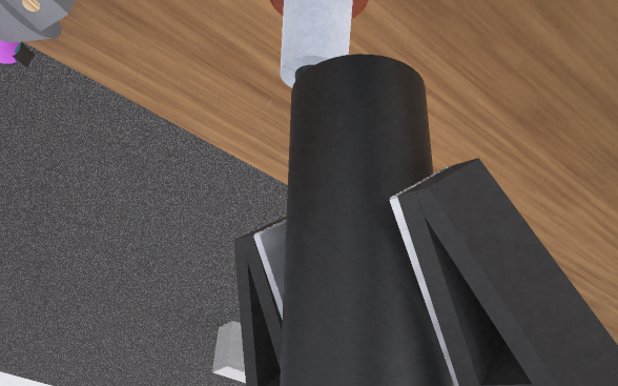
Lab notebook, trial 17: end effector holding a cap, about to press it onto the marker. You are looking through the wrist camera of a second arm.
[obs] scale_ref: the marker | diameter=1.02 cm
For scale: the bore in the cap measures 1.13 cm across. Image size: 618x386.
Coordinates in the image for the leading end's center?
(357, 93)
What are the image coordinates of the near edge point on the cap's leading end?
(361, 51)
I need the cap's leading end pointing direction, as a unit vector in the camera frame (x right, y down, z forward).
[0.04, -0.89, 0.46]
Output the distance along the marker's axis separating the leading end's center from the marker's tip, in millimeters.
1 mm
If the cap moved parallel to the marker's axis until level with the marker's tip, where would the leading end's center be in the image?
(357, 89)
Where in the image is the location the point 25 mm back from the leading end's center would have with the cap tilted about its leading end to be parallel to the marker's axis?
(351, 323)
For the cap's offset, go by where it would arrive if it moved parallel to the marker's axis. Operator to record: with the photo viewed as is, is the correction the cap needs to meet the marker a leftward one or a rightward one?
Leftward
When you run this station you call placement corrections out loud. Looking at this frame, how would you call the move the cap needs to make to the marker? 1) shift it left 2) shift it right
1
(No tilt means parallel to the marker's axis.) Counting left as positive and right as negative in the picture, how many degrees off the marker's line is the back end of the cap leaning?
-2.3°
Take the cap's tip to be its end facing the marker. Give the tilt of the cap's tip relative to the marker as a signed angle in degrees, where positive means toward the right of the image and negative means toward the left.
-2.3°
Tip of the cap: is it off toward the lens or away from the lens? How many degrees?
Away from the lens, 2.0°
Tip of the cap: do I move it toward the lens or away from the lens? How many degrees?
Toward the lens, 2.0°
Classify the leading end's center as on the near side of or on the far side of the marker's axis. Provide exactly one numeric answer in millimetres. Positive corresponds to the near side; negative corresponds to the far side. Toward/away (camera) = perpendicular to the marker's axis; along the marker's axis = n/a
11
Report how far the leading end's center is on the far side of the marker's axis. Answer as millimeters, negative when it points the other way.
-11
